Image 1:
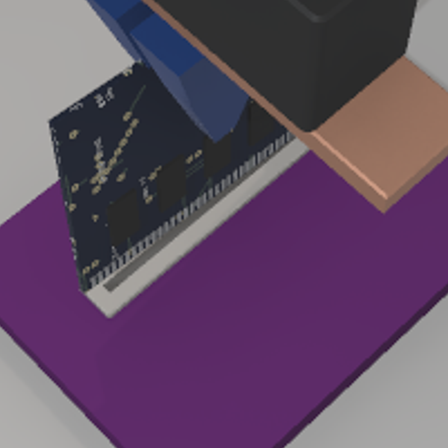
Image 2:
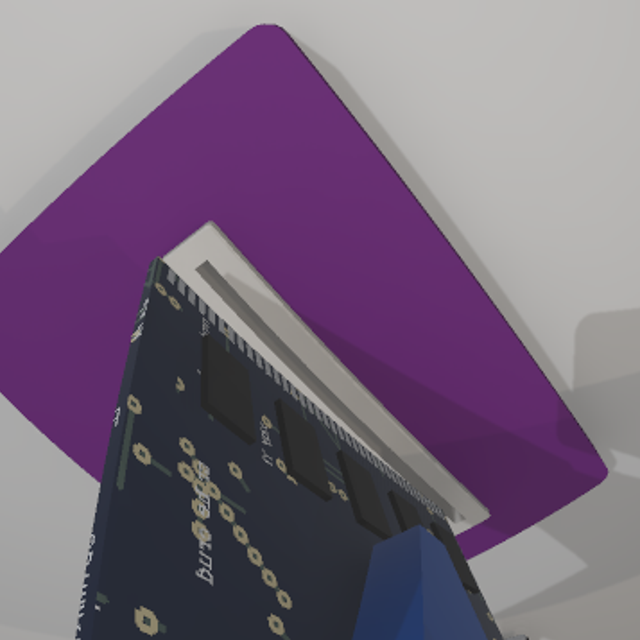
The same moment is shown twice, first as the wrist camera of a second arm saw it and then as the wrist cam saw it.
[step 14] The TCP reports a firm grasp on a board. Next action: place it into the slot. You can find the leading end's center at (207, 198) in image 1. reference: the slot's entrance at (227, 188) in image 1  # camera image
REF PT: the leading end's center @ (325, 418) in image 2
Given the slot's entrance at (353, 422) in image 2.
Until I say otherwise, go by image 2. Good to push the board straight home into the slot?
No. Swing the board's back end 9° left, pivoting on its leading end. Shift the board 5 mm right and 6 mm to the far side. Then push it straight in.
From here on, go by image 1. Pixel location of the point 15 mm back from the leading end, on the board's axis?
(205, 157)
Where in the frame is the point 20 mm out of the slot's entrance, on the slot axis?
(226, 145)
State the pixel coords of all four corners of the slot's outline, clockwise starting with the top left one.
(105, 283), (333, 94), (340, 100), (112, 290)
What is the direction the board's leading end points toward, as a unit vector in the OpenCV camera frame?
[0.00, 0.59, 0.81]
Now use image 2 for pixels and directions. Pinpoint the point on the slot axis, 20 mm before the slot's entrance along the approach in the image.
(362, 506)
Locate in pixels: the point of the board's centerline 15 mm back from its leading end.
(344, 483)
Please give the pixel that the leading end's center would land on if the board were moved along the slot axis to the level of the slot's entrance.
(324, 400)
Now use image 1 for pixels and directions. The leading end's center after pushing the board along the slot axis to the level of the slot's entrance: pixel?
(207, 208)
